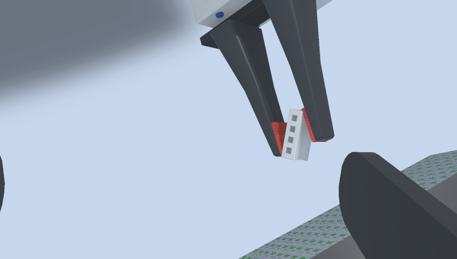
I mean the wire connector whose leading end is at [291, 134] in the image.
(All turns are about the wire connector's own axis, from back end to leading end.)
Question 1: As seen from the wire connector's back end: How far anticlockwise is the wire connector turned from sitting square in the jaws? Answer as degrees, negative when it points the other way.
32
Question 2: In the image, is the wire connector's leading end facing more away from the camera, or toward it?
toward
